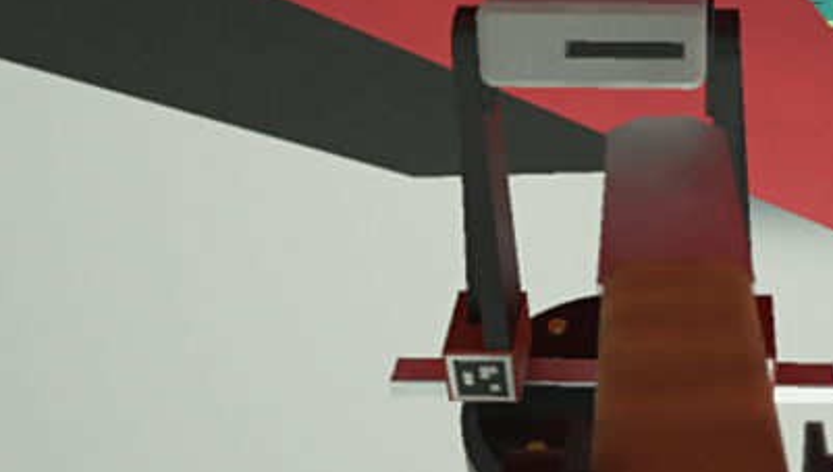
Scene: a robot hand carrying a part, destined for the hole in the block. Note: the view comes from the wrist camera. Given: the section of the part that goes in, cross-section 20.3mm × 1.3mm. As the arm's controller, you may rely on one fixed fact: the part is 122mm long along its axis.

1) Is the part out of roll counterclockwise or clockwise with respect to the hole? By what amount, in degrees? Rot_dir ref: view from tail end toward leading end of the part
0 deg
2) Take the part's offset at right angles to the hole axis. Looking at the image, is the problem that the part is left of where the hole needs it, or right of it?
It's right of it.
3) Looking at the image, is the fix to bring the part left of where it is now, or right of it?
The fix is to bring it left.
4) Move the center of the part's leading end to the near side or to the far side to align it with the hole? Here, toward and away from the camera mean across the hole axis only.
near side
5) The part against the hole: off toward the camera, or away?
away
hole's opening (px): (624, 50)
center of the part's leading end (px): (664, 117)
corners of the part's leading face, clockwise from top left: (639, 116), (690, 115), (690, 119), (639, 119)
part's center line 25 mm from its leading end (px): (668, 171)
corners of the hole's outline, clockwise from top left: (563, 40), (684, 42), (684, 59), (564, 58)
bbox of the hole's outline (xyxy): [563, 40, 684, 59]
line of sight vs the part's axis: 20 deg
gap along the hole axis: 9.0 mm
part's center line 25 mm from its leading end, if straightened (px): (659, 171)
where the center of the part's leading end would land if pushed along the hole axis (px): (666, 101)
